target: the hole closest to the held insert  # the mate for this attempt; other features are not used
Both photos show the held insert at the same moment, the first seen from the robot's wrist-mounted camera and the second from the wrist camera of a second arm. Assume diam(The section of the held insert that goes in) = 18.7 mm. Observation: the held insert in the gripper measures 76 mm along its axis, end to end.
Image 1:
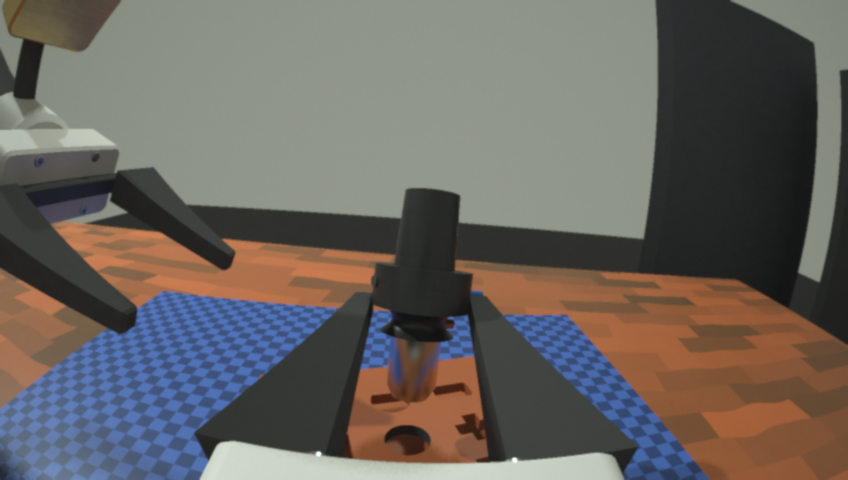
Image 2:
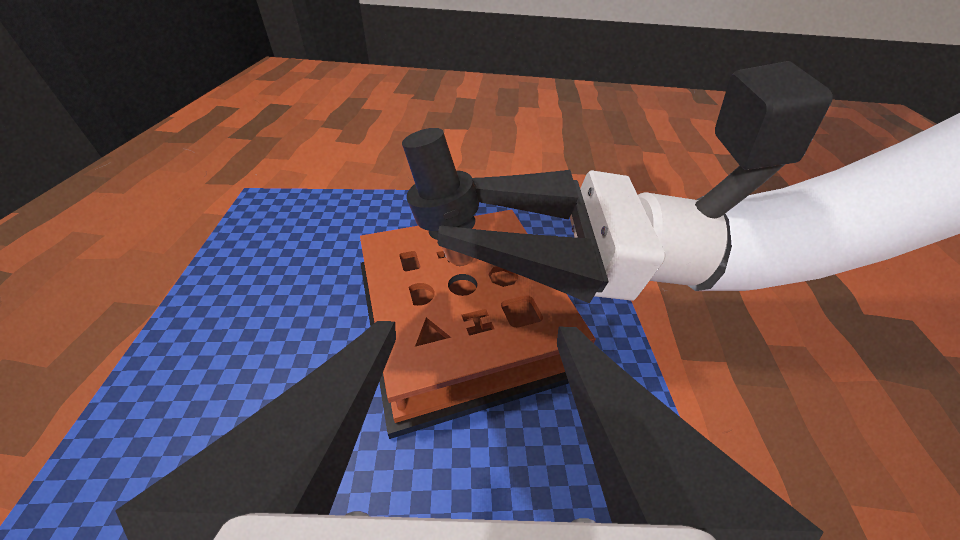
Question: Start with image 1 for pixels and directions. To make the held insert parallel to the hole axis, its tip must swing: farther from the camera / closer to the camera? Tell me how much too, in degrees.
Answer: Farther, 15°

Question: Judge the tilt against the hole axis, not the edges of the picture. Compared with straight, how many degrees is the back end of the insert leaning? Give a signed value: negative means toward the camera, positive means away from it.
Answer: +15°

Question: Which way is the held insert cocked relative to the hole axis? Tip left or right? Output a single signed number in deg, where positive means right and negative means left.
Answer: -3

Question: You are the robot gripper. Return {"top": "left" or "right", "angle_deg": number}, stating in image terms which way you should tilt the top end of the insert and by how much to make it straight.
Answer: {"top": "left", "angle_deg": 3}

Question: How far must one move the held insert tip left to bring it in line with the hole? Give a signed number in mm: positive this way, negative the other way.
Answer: -0.2
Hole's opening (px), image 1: (407, 439)
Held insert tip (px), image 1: (409, 395)
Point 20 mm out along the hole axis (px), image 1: (409, 402)
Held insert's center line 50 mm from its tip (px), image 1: (424, 265)
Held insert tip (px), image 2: (462, 258)
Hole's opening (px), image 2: (462, 284)
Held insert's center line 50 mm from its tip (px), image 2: (438, 186)
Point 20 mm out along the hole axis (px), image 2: (462, 262)
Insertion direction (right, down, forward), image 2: [-0.04, 0.70, 0.71]
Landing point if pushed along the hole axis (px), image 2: (462, 284)
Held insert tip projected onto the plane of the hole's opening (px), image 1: (407, 439)
